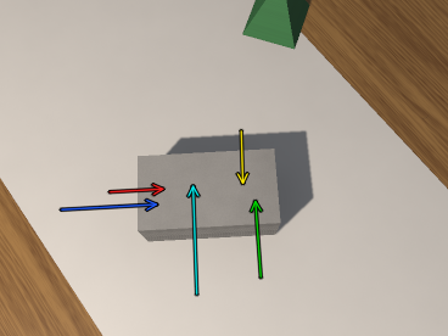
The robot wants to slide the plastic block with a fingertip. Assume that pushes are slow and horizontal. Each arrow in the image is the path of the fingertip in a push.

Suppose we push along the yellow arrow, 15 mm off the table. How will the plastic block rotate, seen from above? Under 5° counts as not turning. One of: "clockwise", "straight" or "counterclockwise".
clockwise
